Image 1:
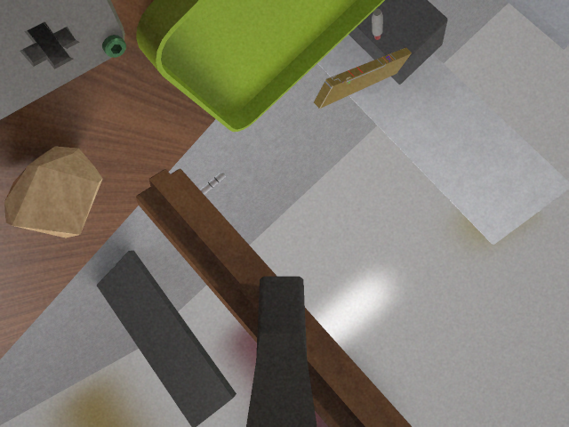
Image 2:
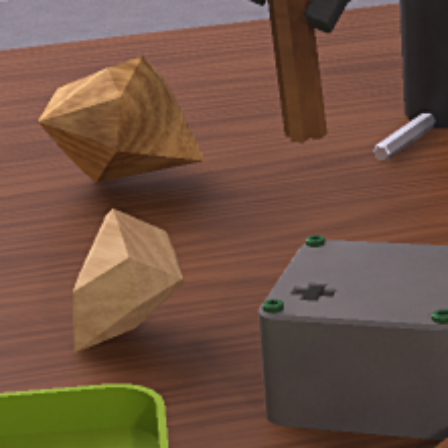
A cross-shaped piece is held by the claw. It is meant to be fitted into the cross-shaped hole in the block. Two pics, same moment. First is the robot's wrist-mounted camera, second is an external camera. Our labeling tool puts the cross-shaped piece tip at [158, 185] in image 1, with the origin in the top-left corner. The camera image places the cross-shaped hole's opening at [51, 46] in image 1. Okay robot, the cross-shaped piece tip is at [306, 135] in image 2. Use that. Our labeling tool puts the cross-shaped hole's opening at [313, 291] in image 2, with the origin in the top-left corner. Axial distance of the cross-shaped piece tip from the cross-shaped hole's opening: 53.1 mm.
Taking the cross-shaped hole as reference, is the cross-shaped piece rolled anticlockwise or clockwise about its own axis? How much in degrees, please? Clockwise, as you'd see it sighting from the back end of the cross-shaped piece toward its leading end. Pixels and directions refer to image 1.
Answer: 11° clockwise

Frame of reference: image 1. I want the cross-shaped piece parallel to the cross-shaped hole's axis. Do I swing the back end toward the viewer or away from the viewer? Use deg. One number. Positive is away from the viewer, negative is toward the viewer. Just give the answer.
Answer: -2

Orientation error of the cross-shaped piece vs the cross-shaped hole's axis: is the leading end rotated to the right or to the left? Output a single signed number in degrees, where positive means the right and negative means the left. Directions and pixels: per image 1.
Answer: -4

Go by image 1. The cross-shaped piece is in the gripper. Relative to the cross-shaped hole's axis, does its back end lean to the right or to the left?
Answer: right

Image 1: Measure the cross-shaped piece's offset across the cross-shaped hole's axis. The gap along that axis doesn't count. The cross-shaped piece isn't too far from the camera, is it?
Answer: No, it isn't.

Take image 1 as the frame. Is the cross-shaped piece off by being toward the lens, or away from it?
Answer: Toward the lens, 0.7 mm.
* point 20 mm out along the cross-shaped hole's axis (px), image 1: [88, 95]
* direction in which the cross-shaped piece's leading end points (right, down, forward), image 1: [-0.67, -0.73, 0.14]
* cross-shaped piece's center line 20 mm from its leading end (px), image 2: [298, 76]
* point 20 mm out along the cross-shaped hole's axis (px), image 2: [310, 233]
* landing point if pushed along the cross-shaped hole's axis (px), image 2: [316, 292]
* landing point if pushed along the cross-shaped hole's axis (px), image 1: [50, 43]

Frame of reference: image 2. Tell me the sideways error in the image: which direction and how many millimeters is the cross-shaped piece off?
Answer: Right, 0.7 mm
